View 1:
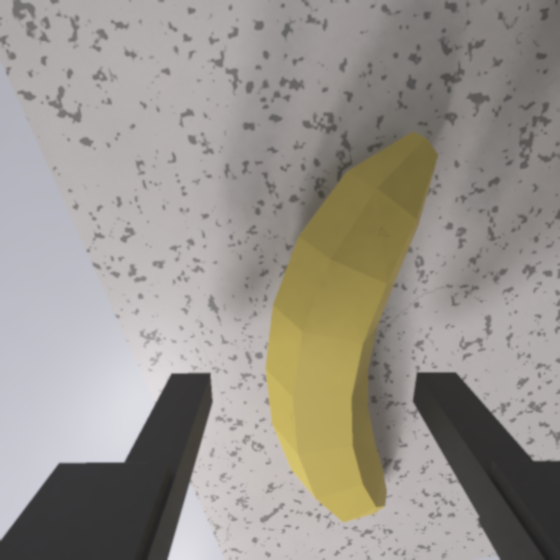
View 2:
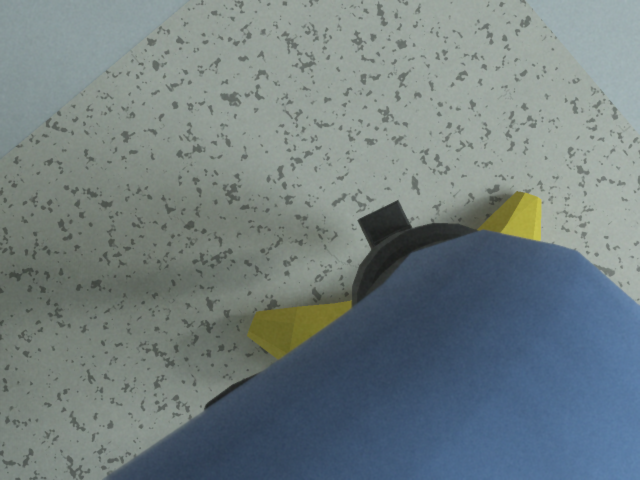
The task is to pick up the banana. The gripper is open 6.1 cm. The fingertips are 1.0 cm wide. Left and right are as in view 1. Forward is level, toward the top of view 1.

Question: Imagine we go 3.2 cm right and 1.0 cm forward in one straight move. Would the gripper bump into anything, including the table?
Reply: Yes.
